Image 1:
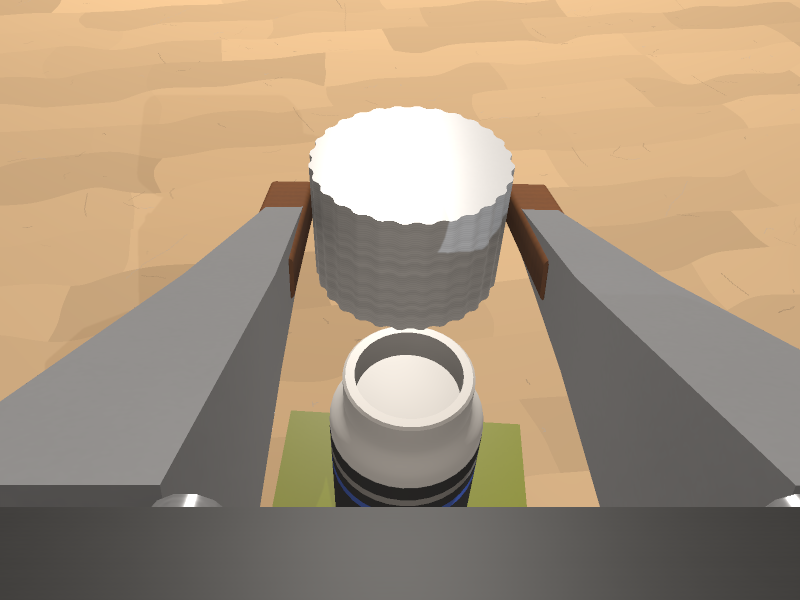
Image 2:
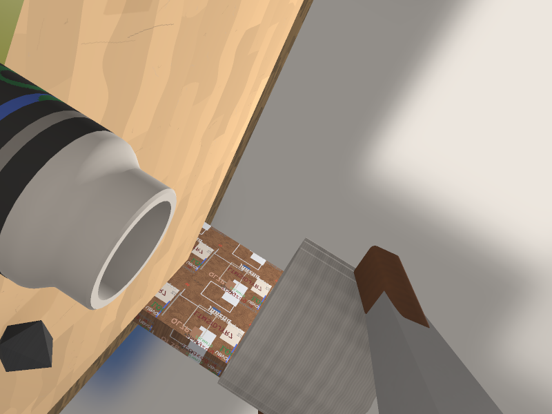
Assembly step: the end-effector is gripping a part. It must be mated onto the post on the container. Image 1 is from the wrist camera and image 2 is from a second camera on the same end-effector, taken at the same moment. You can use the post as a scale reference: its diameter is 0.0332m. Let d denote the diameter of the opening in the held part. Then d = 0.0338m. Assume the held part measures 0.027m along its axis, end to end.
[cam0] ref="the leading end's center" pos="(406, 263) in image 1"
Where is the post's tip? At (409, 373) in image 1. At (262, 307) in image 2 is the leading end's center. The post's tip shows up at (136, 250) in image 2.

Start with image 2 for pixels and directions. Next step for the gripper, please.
Shift the part 4.4 mm toward the bottom of the picture and 3.1 mm nearer to the camera. Then slide it straight on.
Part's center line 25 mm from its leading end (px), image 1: (411, 168)
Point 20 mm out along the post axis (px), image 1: (412, 318)
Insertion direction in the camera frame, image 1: [-0.02, 0.70, 0.71]
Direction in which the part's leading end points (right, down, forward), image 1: [-0.02, 0.70, 0.71]
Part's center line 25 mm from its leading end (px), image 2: (353, 365)
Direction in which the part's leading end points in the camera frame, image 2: [-0.85, -0.52, 0.08]
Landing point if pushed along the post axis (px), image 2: (150, 236)
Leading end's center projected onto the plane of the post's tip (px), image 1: (401, 357)
